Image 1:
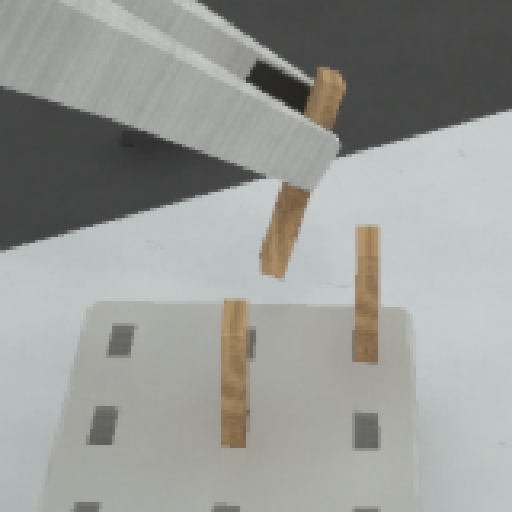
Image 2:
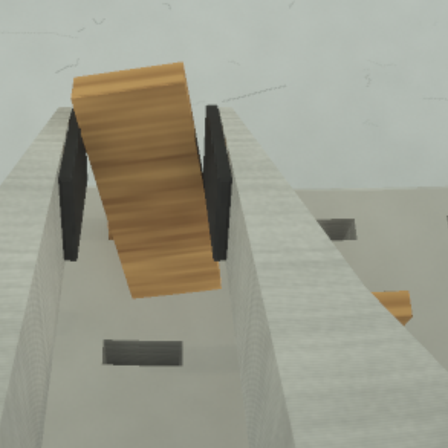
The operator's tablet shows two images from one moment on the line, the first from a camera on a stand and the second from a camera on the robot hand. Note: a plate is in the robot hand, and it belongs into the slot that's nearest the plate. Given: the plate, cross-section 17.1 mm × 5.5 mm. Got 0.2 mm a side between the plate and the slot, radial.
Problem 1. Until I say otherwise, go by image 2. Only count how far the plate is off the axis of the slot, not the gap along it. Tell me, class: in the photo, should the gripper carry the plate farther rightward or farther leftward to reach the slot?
It should carry it farther leftward.
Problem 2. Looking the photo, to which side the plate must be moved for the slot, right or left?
Left
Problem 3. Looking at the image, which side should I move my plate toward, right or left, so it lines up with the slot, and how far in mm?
Left, 5.9 mm
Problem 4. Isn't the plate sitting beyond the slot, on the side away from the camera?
Yes
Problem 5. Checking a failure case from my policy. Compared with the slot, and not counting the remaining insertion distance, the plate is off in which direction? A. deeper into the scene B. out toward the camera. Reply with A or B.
A
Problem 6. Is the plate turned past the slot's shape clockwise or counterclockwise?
counterclockwise
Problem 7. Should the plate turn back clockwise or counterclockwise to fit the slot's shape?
clockwise
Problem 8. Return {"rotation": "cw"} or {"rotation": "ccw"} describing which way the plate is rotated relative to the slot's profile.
{"rotation": "ccw"}
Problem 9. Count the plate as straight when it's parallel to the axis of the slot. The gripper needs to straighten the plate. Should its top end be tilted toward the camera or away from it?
toward
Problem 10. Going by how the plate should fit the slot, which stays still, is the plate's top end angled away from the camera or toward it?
The top end is angled 16 degrees away from the camera.
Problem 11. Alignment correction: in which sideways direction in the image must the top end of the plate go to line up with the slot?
Right
